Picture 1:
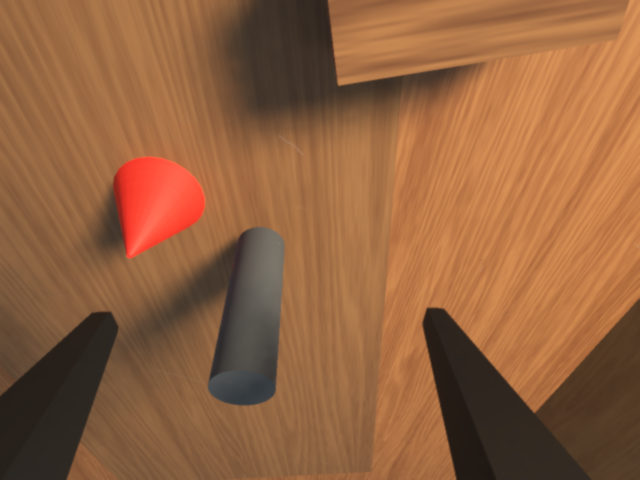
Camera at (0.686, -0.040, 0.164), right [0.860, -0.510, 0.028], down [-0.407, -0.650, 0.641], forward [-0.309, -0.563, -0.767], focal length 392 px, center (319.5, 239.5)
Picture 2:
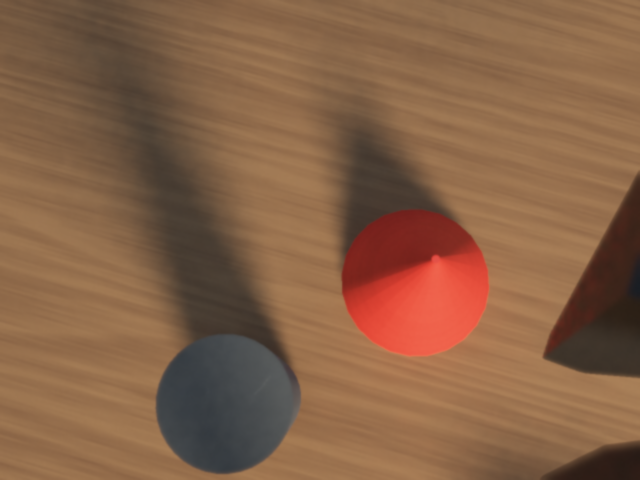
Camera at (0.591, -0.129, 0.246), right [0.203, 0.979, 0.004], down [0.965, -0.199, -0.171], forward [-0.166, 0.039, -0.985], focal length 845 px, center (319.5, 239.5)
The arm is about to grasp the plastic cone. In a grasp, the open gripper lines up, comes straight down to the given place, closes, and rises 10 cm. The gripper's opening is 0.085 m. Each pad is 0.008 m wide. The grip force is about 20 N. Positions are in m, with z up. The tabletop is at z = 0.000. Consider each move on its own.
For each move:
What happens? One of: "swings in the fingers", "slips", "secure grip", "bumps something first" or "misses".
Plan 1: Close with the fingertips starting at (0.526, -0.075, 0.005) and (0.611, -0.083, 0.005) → slips
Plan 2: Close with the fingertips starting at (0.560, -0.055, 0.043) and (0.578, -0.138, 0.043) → bumps something first
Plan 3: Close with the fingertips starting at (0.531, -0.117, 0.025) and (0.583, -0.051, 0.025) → misses
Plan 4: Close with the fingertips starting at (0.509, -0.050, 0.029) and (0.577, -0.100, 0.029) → secure grip
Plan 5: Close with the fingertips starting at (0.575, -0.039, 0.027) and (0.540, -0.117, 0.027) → misses
